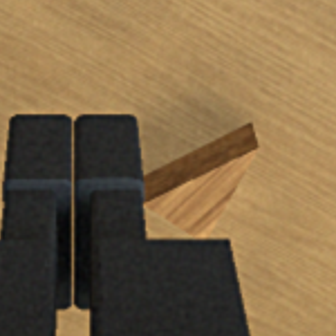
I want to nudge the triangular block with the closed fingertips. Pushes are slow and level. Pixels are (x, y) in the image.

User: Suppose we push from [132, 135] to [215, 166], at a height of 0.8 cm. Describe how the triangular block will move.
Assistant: It slides, and turns clockwise by about 30° (seen from above).
